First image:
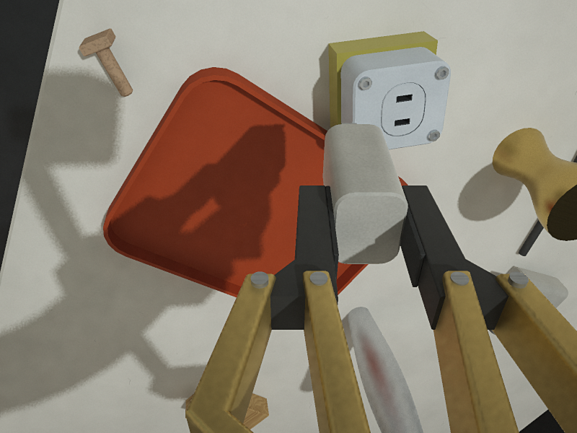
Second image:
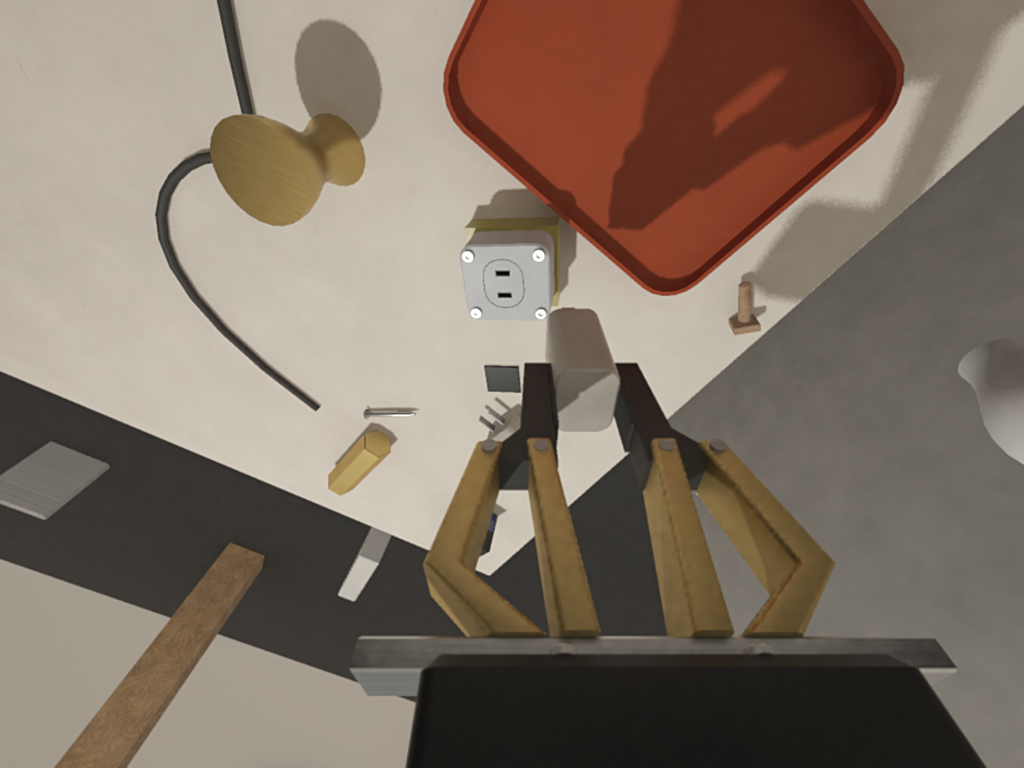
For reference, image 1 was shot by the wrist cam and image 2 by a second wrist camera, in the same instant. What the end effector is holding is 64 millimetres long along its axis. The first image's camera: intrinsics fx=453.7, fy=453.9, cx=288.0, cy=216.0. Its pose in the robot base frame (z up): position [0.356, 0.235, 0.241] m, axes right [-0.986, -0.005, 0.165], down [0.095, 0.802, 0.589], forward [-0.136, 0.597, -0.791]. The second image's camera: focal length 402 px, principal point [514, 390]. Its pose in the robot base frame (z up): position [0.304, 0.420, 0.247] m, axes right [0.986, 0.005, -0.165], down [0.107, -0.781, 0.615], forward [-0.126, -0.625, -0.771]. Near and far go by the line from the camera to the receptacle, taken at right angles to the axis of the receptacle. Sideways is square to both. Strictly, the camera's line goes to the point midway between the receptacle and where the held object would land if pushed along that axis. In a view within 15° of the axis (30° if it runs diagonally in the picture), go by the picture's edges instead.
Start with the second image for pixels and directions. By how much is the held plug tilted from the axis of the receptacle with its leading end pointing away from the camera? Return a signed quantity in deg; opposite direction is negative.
+3
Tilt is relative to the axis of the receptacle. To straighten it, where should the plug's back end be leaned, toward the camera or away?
It should be leaned away from the camera.
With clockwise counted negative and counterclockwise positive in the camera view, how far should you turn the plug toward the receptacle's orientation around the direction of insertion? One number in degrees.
+4°
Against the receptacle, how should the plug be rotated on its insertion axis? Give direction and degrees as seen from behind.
Anticlockwise 4°
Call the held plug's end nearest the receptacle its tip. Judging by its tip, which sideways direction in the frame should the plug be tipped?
Right
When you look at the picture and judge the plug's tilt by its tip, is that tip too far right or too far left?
The tip is too far left.
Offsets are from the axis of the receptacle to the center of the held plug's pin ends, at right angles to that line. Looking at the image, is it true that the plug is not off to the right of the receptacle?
No
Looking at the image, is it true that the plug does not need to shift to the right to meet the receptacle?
Yes
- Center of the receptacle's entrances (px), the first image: [403, 110]
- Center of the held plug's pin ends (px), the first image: [347, 137]
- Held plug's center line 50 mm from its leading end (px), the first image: [362, 206]
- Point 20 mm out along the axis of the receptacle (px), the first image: [419, 128]
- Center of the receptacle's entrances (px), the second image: [503, 284]
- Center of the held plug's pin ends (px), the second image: [567, 320]
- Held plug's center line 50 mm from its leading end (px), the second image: [580, 381]
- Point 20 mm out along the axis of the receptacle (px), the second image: [496, 300]
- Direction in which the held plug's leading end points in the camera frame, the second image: [0.00, -0.61, 0.79]
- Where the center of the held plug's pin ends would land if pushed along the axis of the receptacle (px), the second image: [570, 294]
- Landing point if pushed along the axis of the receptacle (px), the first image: [331, 110]
